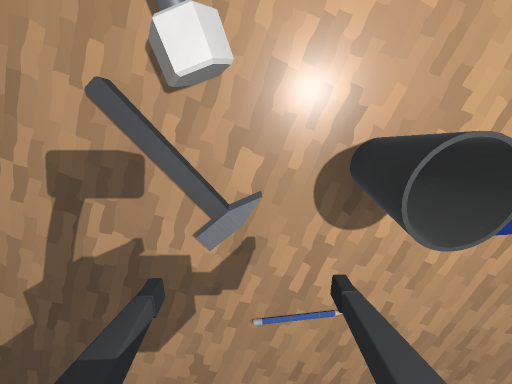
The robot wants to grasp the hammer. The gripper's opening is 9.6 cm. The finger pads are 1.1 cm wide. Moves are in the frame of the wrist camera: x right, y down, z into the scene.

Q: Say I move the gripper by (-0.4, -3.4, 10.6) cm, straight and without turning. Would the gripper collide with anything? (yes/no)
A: no
